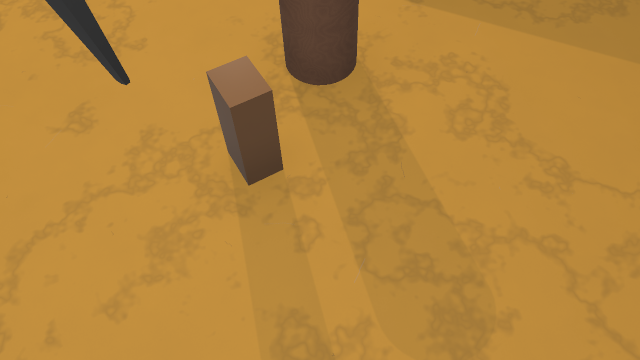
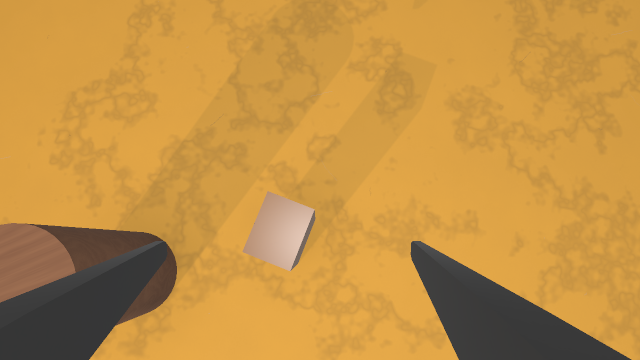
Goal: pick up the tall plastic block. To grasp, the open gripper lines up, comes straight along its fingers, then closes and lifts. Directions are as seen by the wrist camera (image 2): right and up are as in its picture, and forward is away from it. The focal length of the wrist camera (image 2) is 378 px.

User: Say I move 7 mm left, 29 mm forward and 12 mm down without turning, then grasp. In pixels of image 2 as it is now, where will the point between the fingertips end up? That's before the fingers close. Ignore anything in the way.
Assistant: (278, 263)

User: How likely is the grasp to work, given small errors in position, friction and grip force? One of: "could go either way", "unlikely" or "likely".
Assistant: unlikely
